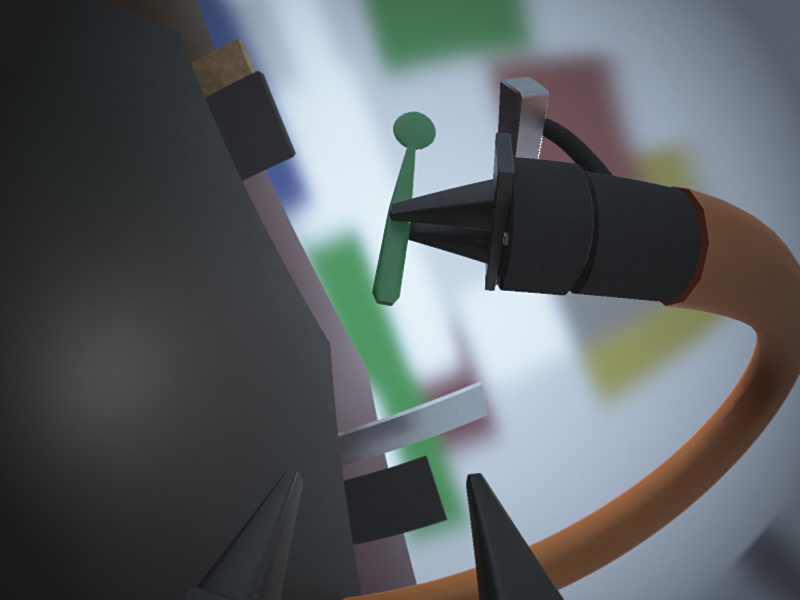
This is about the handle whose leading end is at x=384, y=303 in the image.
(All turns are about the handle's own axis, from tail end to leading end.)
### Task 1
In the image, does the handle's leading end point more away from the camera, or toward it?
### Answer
toward

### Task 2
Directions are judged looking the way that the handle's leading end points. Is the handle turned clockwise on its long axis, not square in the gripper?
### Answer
no
